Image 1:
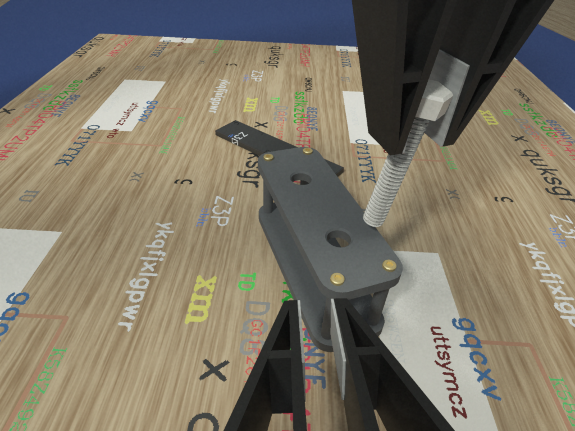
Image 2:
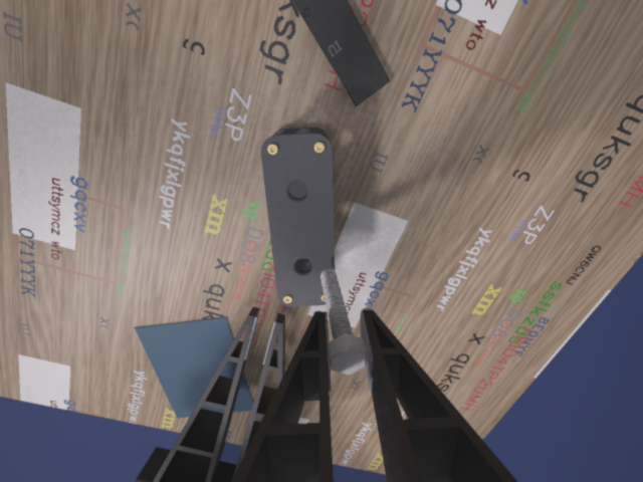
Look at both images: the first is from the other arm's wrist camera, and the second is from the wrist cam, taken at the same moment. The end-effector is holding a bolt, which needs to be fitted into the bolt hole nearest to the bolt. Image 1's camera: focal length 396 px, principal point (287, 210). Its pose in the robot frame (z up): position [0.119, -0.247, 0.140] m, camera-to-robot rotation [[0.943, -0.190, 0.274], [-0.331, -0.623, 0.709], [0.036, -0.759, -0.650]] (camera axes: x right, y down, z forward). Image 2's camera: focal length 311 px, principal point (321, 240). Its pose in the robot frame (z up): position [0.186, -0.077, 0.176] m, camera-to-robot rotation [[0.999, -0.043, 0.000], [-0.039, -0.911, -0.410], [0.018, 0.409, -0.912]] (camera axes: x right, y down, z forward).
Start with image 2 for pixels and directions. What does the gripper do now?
Tilt the bolt's tail end 6 degrees left and 4 degrees to the near side, pivoting on its leading end. Shift the bolt 12.3 mm left and 0.9 mm to the near side. Then slide it straight in.
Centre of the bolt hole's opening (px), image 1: (339, 237)
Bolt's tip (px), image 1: (373, 220)
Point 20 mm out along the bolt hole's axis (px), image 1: (346, 195)
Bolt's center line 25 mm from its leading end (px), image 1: (395, 166)
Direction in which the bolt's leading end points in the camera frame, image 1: [-0.15, 0.72, 0.67]
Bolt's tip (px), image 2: (328, 275)
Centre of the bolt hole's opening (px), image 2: (303, 266)
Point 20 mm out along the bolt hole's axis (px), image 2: (302, 288)
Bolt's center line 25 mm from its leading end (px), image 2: (336, 308)
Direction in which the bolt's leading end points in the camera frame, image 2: [-0.12, -0.47, 0.87]
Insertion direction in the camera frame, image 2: [-0.02, -0.41, 0.91]
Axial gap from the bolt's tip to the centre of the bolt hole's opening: 6.7 mm
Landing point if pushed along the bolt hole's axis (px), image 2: (327, 268)
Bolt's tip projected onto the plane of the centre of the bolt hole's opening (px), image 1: (369, 233)

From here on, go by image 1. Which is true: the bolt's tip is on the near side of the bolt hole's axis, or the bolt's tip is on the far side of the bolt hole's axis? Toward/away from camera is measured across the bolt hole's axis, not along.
Far side

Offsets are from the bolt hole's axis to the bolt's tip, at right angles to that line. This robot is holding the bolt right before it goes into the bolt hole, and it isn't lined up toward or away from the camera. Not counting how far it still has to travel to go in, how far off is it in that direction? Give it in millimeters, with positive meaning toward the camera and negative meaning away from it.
-5.8 mm
